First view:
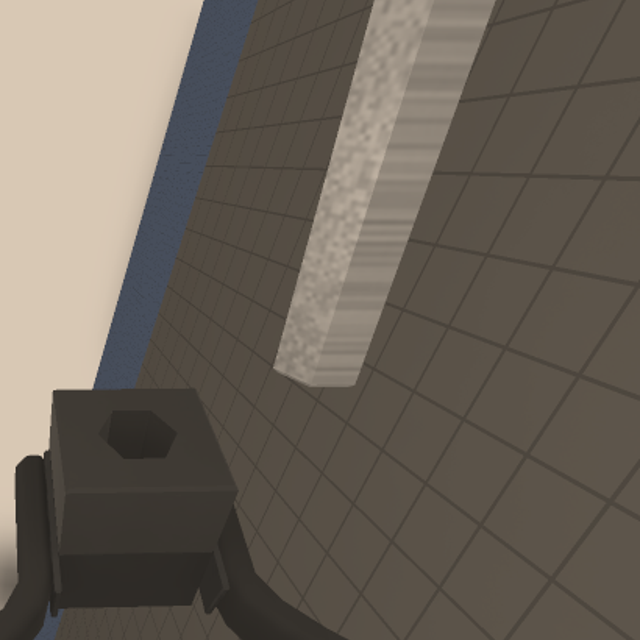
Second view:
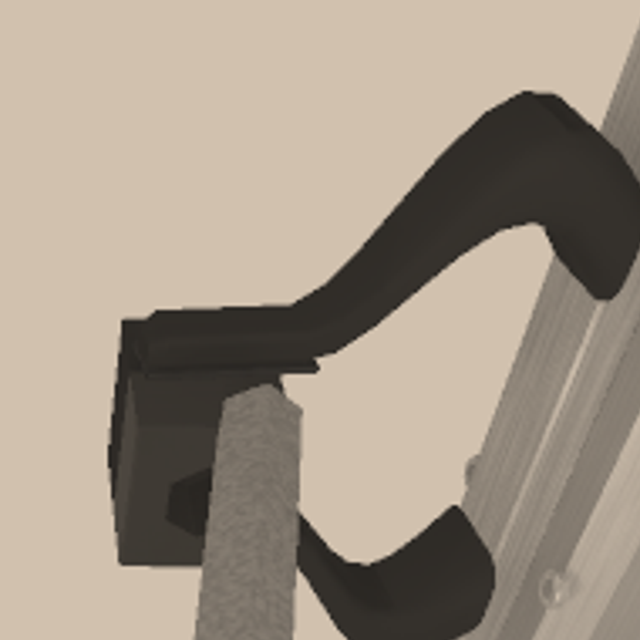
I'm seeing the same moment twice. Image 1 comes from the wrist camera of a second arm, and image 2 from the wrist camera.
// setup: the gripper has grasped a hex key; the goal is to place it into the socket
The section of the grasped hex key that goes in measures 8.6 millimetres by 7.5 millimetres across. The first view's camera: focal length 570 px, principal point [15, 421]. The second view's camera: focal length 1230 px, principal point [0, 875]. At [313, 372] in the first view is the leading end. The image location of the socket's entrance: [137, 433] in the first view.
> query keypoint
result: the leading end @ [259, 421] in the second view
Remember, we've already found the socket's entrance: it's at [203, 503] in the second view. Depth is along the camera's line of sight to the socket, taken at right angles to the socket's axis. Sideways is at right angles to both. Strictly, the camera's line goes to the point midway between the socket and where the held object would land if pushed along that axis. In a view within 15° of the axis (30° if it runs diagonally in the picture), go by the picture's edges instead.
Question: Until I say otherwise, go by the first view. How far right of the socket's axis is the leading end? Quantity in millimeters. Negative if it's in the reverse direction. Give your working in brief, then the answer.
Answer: Leading end at [313, 372], socket at [137, 433]
Gap along the axis ≈ 10.2 mm
Pushed straight in, it lands at [281, 442]
Its miss has a component of 139.5 px right
Scale that way ≈ 9.11 px/mm
Offset = 139.5 / 9.11 = 15.3 mm
So: 15.3
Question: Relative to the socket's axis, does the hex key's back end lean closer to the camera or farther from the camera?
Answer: Farther
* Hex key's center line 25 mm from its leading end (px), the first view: [402, 91]
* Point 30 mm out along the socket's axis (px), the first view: [194, 164]
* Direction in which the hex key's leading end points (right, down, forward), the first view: [-0.01, 0.85, 0.53]
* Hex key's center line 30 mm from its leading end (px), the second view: [244, 613]
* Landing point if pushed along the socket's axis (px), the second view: [246, 367]
